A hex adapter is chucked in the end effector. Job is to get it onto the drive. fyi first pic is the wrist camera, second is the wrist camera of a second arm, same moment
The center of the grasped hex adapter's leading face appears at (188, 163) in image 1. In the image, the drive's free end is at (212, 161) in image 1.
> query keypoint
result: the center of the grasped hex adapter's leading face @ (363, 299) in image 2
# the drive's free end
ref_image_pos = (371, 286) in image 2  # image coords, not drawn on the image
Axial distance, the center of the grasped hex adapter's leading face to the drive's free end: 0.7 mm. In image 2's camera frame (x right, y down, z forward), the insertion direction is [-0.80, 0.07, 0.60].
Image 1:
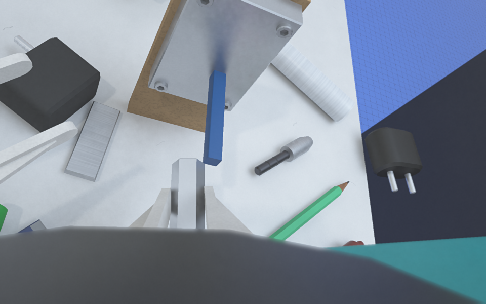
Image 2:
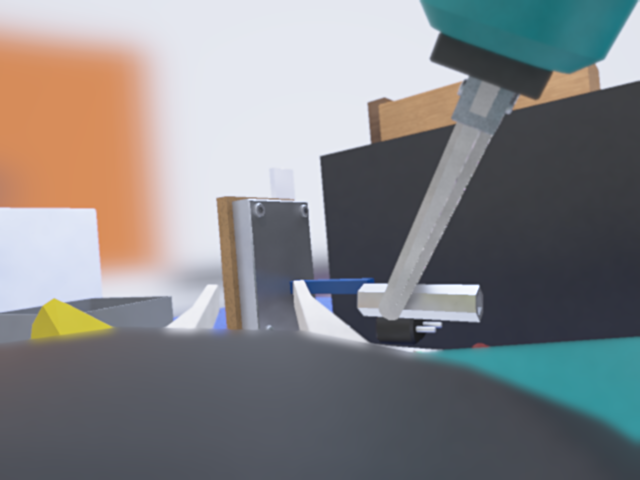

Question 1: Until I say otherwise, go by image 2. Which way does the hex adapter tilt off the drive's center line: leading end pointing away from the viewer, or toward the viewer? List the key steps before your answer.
If it were straight, the hex adapter would be seen about 59° from end-on
It's seen about 64° from end-on
Its rear end leans 64 - 59 = 5° away from the viewer, so its leading end points toward the viewer
Final answer: Toward

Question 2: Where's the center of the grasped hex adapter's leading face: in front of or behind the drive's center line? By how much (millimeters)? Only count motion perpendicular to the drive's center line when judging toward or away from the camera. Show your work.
Image 2: leading end at (363, 299), drive at (371, 286)
Image 1: leading end at (188, 163), drive at (212, 161)
Let g be the gap along the axis, d the offset away from image 2's camera, and s the offset downward in image 2
s ≈ 6.0 mm
In image 2 it looks -3.4 mm out along the axis: 0.86 g + 0.51 d - 0.01 s = -3.4
In image 1 it looks -9.7 mm across the axis (right is positive): 0.88 d - 0.48 s = -9.7
Solving: g = 0.7 mm, d = -7.7 mm
Final answer: 7.7 mm in front

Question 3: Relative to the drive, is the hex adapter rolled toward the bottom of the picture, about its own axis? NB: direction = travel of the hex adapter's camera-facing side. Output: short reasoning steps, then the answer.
Across its leading end, its midline runs from (360, 287) to (366, 311)
Matched to the drive, that would run from (362, 286) to (364, 313)
So it's rolled about 22° toward the bottom of the picture
Final answer: Yes
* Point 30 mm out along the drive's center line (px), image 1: (207, 232)
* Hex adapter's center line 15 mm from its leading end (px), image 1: (187, 198)
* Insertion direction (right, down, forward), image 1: [0.02, -0.87, 0.49]
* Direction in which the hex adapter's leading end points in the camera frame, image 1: [-0.04, -0.90, 0.43]
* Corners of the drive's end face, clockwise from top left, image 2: (366, 279), (373, 278), (375, 292), (368, 294)
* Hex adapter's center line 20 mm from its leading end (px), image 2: (406, 301)
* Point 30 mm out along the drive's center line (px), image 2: (433, 285)
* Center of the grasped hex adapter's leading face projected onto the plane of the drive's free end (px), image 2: (362, 299)
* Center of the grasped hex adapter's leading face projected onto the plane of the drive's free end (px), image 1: (188, 162)
